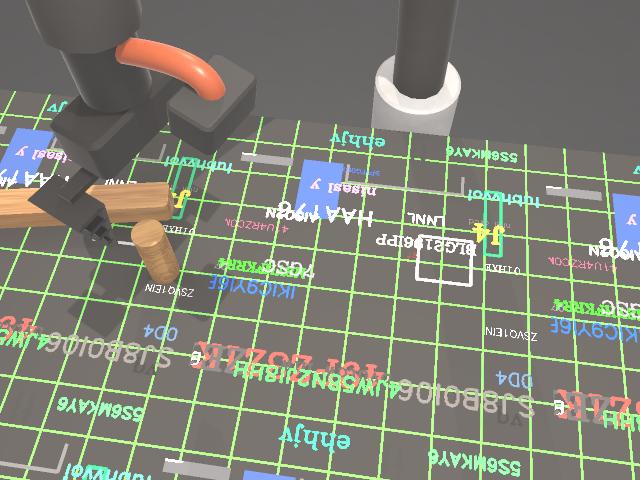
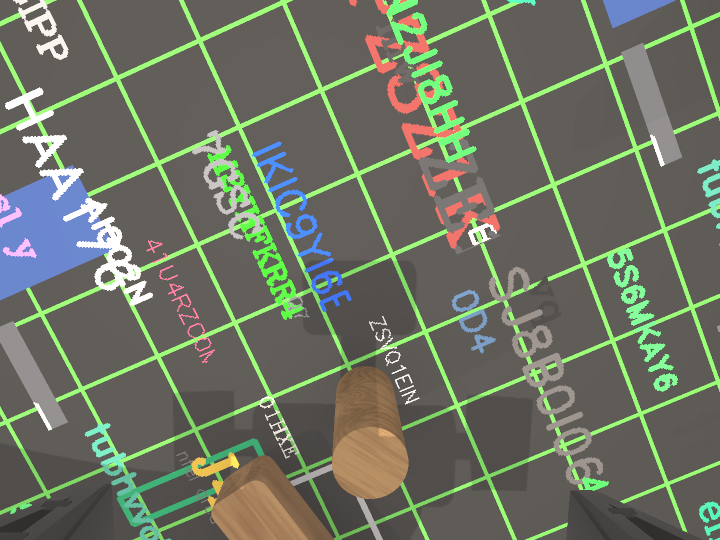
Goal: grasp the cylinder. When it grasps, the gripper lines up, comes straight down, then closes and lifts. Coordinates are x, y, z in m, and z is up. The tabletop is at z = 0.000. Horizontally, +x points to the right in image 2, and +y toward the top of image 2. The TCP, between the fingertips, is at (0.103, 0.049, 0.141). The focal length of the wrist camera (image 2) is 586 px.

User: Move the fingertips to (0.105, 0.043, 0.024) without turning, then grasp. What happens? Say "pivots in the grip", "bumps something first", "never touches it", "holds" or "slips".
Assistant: holds

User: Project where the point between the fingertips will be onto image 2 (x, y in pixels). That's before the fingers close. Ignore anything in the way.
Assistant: (350, 375)

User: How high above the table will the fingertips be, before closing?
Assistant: 0.024 m
